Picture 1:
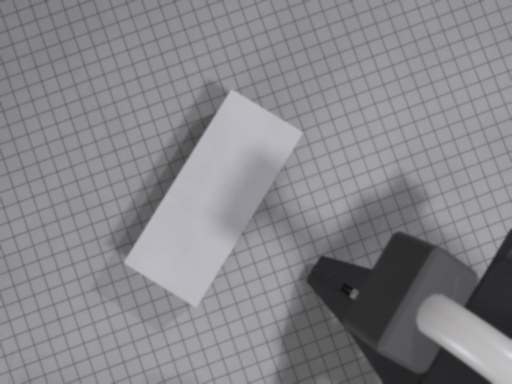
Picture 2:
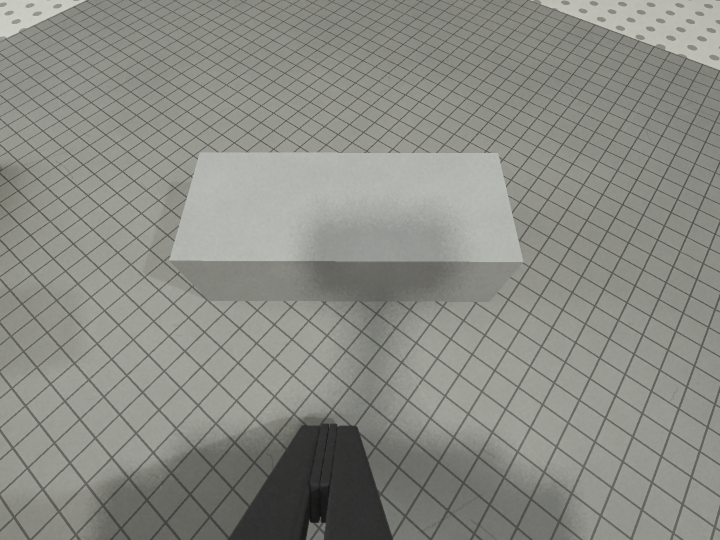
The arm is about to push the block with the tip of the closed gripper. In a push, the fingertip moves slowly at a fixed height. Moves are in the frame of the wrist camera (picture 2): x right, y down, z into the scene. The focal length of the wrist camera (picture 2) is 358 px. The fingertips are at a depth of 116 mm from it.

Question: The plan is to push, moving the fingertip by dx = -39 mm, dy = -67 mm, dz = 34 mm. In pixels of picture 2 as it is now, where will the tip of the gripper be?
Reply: (243, 241)

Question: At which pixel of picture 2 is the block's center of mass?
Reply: (348, 229)

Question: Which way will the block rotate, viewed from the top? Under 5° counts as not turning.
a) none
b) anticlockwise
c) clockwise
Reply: c

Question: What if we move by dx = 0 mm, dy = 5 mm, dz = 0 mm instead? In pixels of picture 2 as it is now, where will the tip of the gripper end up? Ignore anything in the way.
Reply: (329, 453)

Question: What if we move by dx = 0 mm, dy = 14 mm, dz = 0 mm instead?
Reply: (329, 482)
